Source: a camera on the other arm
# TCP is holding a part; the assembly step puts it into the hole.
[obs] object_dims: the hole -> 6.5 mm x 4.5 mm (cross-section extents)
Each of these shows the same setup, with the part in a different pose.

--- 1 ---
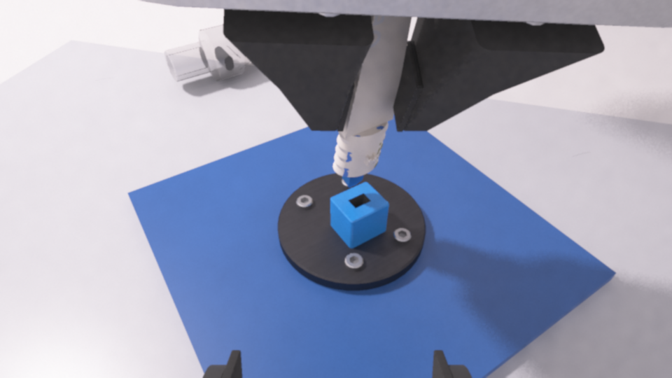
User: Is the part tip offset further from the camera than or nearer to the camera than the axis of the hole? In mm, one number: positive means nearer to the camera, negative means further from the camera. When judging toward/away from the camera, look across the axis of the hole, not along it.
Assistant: -2.7
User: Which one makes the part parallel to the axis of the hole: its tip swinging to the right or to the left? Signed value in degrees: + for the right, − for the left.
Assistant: +7
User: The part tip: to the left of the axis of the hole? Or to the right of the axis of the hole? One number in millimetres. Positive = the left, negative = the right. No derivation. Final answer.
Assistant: +3.0
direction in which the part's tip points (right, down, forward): [-0.11, 0.61, 0.79]

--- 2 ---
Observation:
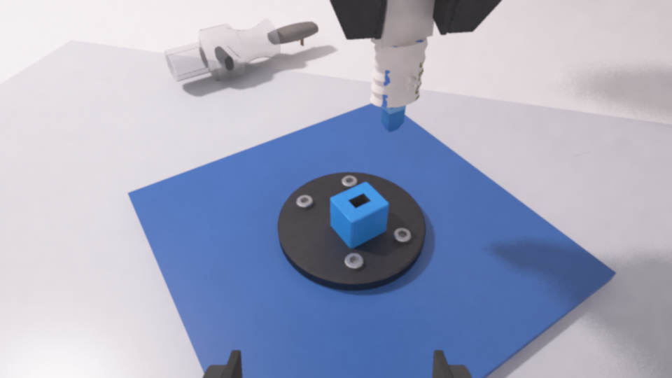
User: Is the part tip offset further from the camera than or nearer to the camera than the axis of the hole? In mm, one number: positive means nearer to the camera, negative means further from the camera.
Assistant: -6.4
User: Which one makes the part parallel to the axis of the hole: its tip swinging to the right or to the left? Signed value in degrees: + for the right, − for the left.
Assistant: 0
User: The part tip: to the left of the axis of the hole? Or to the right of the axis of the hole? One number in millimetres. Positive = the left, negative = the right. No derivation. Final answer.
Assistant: -8.3
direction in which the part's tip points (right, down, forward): [-0.02, 0.75, 0.66]

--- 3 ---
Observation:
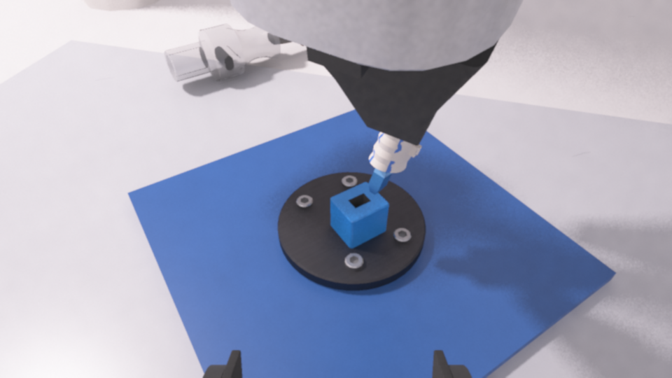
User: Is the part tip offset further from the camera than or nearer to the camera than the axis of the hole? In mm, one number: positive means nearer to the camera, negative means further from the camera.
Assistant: +5.2
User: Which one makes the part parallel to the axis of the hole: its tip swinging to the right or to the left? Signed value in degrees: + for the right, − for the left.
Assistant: +17
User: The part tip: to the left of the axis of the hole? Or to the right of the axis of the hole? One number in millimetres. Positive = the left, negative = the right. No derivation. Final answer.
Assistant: -4.5
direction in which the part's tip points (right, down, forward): [-0.32, 0.81, 0.50]

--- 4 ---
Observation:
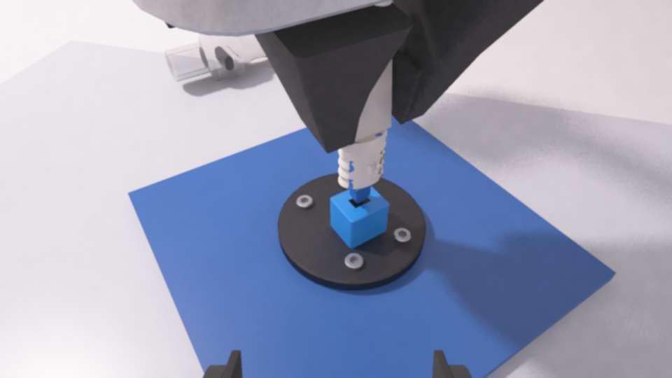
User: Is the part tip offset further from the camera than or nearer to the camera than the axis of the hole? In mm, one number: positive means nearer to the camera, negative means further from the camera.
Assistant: 0.0
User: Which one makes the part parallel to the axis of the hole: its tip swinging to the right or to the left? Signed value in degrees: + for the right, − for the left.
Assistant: 0
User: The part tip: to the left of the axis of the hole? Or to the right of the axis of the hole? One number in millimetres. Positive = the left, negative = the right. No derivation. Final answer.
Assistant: 0.0
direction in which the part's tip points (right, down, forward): [0.00, 0.73, 0.69]

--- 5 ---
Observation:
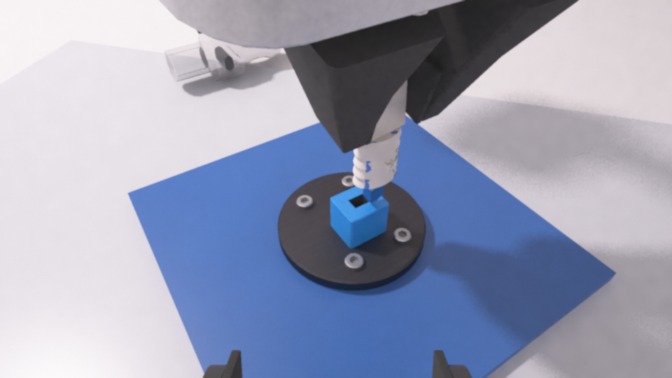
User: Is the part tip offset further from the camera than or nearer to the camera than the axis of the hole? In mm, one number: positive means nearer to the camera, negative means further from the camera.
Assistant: +0.7
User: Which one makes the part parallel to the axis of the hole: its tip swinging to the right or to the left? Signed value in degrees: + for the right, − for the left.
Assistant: 0
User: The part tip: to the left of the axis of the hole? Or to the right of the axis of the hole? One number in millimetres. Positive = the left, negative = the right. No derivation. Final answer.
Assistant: -4.3
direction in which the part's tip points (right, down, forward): [0.00, 0.73, 0.69]

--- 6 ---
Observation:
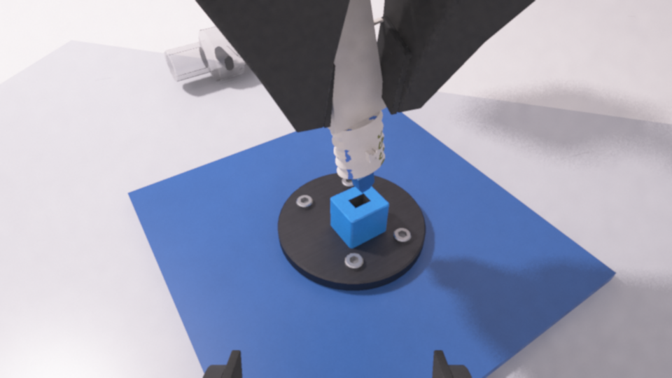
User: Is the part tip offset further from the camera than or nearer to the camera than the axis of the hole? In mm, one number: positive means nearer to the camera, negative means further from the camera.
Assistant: +4.5
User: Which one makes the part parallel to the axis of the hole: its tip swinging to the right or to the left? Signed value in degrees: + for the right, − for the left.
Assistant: -7
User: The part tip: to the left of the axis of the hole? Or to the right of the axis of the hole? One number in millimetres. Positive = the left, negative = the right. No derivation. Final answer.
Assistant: -1.2
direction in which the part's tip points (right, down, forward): [0.12, 0.69, 0.72]

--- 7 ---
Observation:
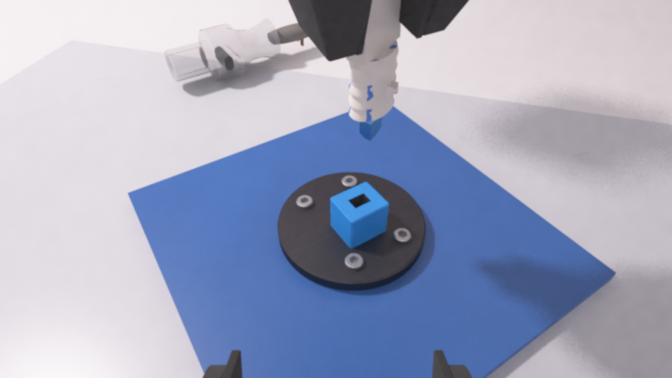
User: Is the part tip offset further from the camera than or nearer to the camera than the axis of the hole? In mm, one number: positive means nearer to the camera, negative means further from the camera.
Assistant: +0.7
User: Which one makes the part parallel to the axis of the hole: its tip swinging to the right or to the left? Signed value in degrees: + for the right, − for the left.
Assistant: -1
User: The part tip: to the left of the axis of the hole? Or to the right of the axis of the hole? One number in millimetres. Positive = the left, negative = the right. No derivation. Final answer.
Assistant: -2.0
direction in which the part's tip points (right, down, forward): [0.02, 0.68, 0.73]

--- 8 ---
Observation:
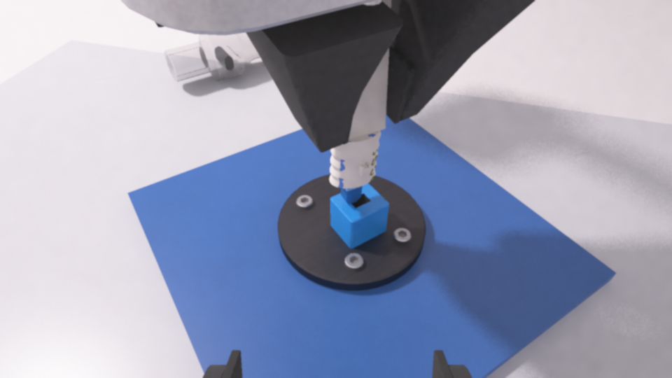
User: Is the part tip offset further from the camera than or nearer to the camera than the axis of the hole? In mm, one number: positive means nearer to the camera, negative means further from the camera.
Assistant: +0.8
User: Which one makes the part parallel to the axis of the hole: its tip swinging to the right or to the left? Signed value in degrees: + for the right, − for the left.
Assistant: +2
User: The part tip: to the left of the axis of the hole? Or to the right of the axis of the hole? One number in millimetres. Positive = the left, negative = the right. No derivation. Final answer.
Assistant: +3.1
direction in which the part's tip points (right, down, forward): [-0.04, 0.74, 0.67]
